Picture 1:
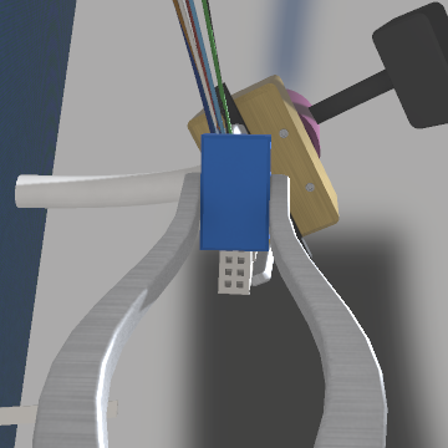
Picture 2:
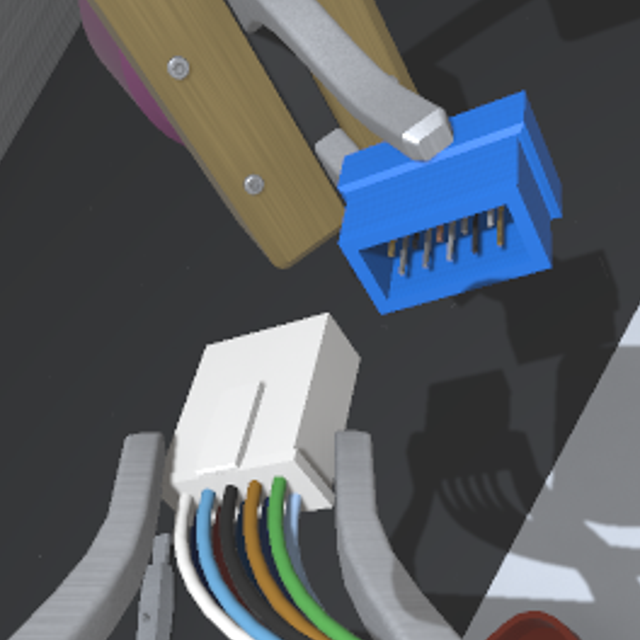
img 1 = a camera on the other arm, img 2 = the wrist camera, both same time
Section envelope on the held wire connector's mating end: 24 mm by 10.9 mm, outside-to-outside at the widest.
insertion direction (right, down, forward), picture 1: [-0.02, 0.07, -1.00]
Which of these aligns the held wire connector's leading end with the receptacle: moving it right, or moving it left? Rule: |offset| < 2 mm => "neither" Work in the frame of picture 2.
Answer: right
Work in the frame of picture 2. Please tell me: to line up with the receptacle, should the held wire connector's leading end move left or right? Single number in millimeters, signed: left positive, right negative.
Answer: -23.2
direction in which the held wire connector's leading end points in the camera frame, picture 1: [-0.01, 0.02, -1.00]
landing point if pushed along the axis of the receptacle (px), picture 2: (291, 311)
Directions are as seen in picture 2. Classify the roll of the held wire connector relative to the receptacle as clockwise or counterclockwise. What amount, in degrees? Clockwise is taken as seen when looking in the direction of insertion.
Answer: counterclockwise, 1.5°
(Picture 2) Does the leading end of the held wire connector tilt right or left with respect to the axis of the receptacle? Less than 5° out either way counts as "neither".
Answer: neither
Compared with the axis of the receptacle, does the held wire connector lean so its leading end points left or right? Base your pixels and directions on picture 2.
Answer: right
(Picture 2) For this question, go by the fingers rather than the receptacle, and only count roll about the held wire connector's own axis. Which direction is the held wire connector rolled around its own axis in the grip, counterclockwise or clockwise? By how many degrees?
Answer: counterclockwise, 29.0°
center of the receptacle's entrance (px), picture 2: (443, 255)
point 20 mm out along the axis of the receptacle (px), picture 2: (435, 344)
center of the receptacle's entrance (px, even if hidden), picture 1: (240, 181)
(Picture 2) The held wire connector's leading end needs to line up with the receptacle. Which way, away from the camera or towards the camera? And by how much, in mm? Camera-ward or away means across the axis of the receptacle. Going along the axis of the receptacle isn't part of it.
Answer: towards, 17.6 mm
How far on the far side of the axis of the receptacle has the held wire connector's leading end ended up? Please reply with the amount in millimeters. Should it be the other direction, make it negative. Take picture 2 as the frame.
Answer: 17.6
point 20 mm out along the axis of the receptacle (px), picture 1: (244, 174)
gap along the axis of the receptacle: 9.6 mm
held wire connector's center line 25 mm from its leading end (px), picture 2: (247, 470)
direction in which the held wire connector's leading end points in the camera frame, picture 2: [0.20, -0.76, 0.63]
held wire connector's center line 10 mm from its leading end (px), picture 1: (237, 253)
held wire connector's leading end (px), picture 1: (235, 260)
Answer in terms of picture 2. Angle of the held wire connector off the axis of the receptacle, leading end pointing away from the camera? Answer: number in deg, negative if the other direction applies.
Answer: -1.6
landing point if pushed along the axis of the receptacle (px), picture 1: (232, 269)
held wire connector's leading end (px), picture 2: (282, 350)
